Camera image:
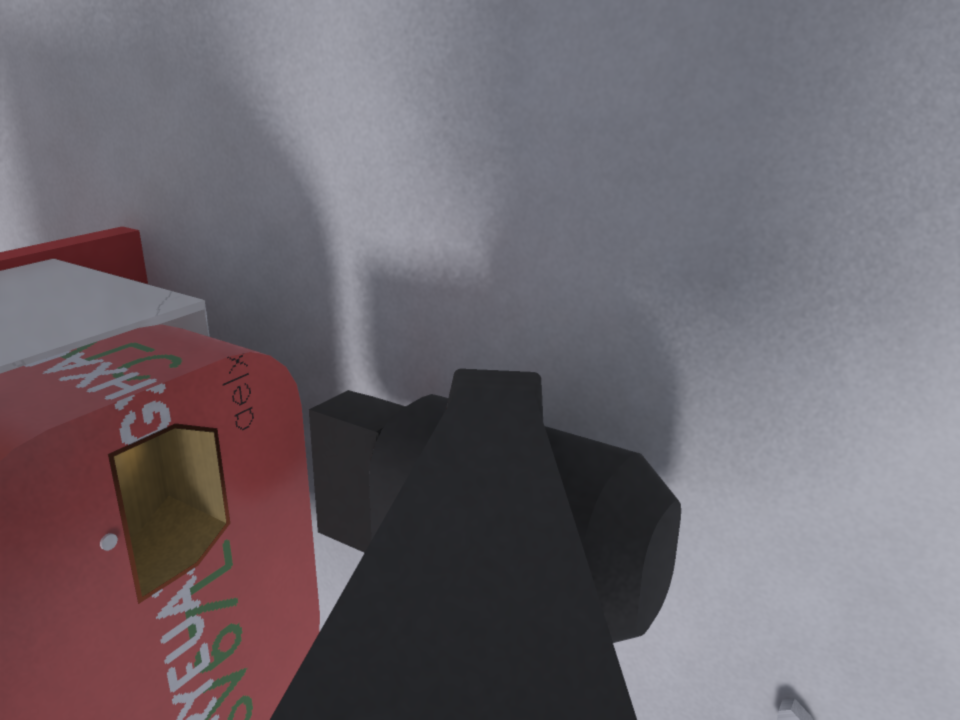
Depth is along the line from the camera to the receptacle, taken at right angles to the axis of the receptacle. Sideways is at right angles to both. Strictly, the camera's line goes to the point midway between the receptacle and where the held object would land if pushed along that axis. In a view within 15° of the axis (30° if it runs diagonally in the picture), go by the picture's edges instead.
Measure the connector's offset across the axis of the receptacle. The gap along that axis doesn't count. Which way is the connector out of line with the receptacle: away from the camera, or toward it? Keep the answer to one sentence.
It is out of line away from the camera.
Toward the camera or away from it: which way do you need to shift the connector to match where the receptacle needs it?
Toward
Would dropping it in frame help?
Yes
